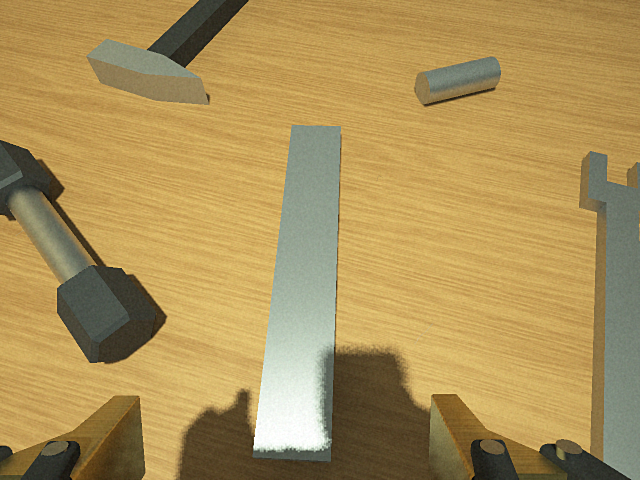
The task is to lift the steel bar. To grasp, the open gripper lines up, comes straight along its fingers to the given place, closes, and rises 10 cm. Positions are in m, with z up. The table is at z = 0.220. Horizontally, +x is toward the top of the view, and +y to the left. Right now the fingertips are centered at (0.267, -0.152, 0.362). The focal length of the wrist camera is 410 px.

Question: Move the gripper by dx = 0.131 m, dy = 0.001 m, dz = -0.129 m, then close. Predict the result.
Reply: It's held firmly, and lifts cleanly.

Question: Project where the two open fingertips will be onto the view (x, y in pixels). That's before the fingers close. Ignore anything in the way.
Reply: (253, 249) and (361, 248)

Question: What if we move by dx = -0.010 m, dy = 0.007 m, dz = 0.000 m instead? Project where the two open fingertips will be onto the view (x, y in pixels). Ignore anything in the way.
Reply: (105, 478) and (406, 478)

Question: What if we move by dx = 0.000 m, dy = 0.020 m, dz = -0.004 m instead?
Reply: (75, 437) and (353, 436)

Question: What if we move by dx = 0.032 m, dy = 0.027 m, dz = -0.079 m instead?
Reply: (164, 378) and (325, 377)

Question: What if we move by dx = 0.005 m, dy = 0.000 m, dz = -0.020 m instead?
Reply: (170, 426) and (413, 425)

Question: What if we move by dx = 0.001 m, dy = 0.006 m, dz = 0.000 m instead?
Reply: (120, 432) and (406, 431)

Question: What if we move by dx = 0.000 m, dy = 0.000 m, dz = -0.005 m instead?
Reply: (149, 437) and (425, 436)
